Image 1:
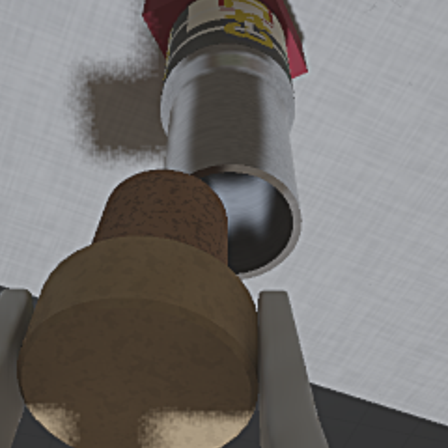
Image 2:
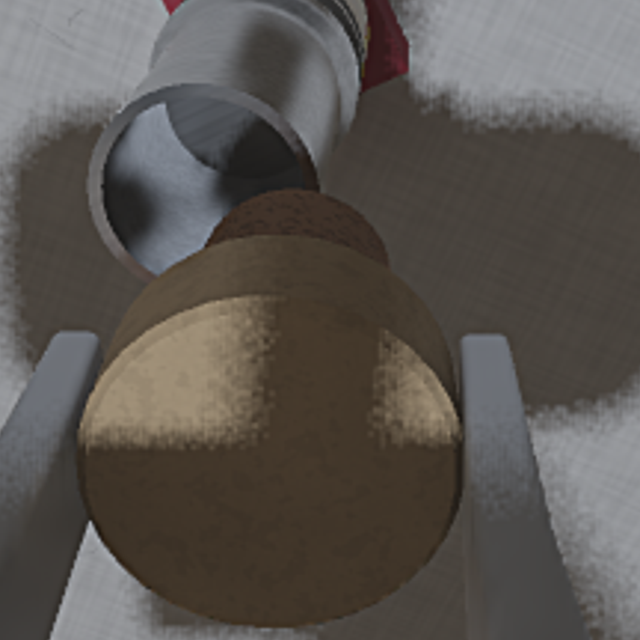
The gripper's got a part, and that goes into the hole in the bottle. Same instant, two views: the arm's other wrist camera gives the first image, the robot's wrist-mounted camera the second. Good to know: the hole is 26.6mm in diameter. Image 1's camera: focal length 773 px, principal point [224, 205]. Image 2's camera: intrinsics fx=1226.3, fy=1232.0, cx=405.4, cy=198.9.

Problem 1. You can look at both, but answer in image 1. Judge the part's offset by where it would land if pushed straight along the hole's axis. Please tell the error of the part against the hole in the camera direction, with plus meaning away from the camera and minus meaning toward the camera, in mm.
-7 mm
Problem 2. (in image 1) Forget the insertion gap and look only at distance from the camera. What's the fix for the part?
Move it away from the camera.
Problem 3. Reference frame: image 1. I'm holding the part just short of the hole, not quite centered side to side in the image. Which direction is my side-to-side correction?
Rightward.
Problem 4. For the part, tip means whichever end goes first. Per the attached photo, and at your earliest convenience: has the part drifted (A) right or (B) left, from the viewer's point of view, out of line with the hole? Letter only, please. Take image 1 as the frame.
B
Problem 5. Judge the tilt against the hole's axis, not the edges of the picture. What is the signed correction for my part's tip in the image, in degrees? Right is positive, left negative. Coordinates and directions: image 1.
-2°
